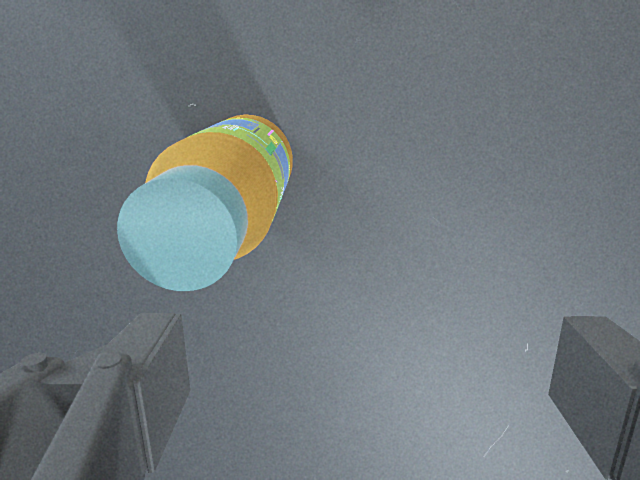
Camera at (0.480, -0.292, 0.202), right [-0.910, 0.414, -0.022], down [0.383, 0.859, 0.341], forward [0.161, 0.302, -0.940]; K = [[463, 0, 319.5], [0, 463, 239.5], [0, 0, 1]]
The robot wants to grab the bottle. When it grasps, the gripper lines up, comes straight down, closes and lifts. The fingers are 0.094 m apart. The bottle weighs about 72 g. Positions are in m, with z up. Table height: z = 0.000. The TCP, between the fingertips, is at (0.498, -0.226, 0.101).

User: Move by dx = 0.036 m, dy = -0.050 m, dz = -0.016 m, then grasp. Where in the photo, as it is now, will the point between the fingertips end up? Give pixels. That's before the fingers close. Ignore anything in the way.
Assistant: (170, 220)

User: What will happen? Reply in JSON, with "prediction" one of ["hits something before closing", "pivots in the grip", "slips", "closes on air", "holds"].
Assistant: {"prediction": "holds"}

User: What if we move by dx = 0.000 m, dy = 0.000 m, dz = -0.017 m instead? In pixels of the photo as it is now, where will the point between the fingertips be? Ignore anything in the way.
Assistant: (364, 321)

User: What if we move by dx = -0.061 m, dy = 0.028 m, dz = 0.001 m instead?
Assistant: (638, 360)

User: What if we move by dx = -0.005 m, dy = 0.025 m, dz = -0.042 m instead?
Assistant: (400, 337)

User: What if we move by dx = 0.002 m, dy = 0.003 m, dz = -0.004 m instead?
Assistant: (366, 357)

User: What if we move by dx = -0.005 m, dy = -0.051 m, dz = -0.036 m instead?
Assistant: (309, 143)

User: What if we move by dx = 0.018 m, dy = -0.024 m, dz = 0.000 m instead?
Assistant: (264, 304)

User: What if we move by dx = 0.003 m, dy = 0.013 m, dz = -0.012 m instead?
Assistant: (373, 369)
